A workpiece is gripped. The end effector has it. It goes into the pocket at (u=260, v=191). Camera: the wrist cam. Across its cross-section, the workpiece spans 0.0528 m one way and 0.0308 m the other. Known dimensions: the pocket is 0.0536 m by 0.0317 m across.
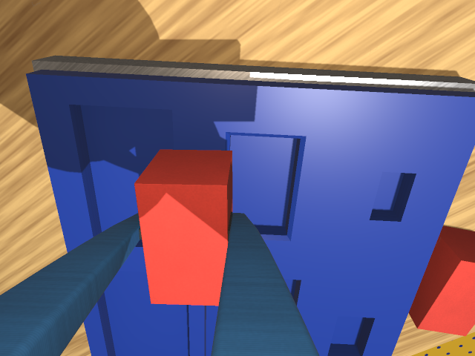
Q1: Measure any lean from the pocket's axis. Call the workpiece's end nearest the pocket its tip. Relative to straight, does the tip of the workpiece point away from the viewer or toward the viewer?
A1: away

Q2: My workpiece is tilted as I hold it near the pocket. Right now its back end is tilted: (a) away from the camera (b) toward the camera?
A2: b

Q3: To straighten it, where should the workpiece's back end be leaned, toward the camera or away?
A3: It should be leaned away from the camera.

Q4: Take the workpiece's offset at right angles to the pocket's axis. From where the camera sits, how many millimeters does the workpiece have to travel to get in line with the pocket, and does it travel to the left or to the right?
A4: 28.5 mm, to the right

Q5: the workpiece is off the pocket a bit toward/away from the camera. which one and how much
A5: away, 4.0 mm

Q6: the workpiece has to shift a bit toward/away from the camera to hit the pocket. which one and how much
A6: toward, 4.0 mm

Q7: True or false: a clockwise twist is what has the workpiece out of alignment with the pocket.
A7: False
